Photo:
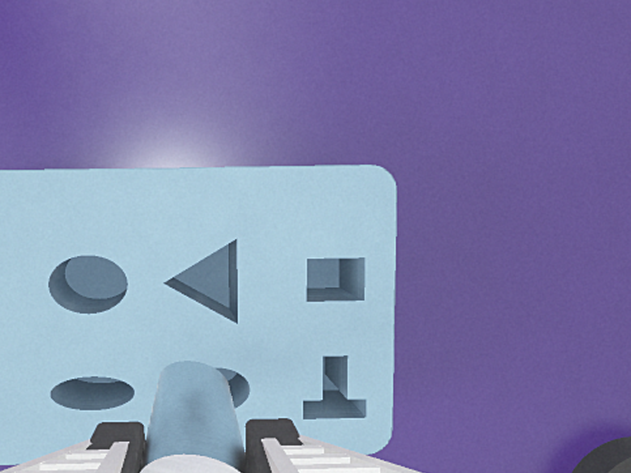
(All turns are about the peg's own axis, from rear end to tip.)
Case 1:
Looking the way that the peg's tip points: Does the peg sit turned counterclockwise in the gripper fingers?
no

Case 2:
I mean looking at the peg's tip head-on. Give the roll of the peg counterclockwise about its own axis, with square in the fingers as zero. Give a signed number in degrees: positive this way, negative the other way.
13

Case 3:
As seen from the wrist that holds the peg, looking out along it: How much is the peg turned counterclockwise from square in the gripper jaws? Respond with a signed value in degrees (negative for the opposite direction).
-13

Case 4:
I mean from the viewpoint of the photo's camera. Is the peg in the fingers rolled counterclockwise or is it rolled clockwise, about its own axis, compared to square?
clockwise

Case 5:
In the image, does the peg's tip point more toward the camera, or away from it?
away
